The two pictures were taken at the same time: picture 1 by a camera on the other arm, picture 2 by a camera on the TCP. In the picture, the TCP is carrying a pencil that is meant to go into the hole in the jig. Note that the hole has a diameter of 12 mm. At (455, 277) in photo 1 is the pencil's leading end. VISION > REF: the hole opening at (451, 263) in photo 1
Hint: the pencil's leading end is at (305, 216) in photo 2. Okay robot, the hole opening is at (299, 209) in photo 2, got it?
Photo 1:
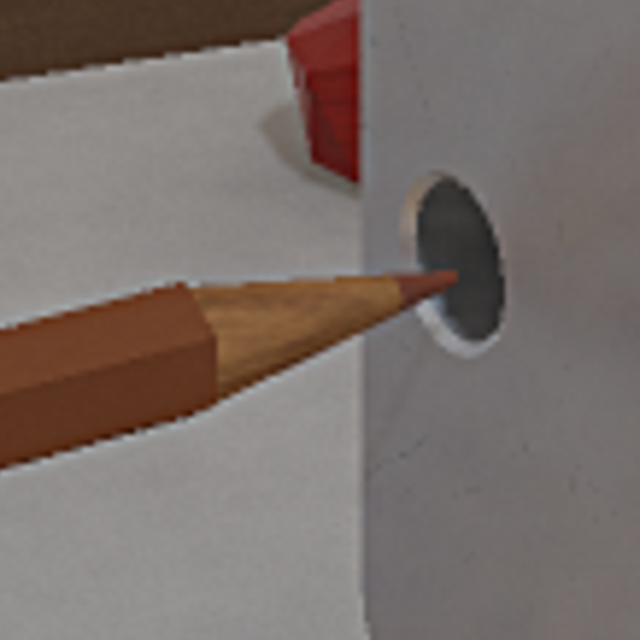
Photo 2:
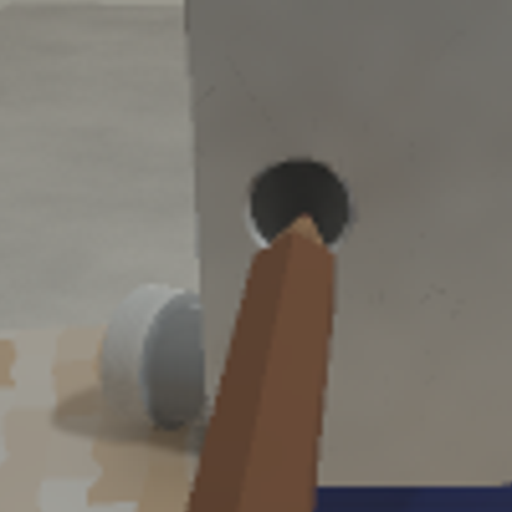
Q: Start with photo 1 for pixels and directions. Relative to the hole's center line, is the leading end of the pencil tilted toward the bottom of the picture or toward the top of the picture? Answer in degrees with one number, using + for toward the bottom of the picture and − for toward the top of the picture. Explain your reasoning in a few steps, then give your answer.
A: Leading end at (455, 277)
30 mm back along its center line: (83, 377)
If it were straight, that would be at (82, 377)
The difference has a component of 0.7 px toward the bottom of the picture
At about 15.12 px/mm, that's 0.7 / 15.12 = 0.0 mm
Its back end leans asin(0.0 / 30) = 0° that way
So: 0
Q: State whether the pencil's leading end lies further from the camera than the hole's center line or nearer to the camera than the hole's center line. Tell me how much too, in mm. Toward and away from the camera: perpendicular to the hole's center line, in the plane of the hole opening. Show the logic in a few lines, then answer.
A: Photo 1: leading end at (455, 277), hole at (451, 263)
Photo 2: leading end at (305, 216), hole at (299, 209)
Let g be the gap along the axis, d the offset away from photo 1's camera, and s the offset downward in photo 1
s ≈ 1.0 mm
In photo 1 it looks 0.0 mm out along the axis: 0.86 g + 0.51 d = 0.0
In photo 2 it looks 0.9 mm across the axis (right is positive): -0.78 d + 0.62 s = 0.9
Solving: g = 0.2 mm, d = -0.4 mm
So: Nearer, 0.4 mm
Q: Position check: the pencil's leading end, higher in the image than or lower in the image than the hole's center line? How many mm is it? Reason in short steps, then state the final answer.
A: Leading end at (455, 277), hole at (451, 263)
Gap along the axis ≈ 0.2 mm
Pushed straight in, it lands at (456, 277)
Its miss has a component of 14.5 px toward the bottom of the picture
Scale that way ≈ 14.06 px/mm
Offset = 14.5 / 14.06 = 1.0 mm
So: Lower, 1.0 mm
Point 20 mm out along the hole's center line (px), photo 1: (209, 327)
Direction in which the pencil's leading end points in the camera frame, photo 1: [0.79, -0.10, 0.60]
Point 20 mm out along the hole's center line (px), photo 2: (288, 261)
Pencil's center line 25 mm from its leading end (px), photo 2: (293, 283)
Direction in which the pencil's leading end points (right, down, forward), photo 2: [0.00, -0.43, 0.90]
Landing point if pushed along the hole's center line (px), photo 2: (305, 215)
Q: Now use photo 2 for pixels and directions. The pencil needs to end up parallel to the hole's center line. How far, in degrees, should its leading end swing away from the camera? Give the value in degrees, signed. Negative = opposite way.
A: 0
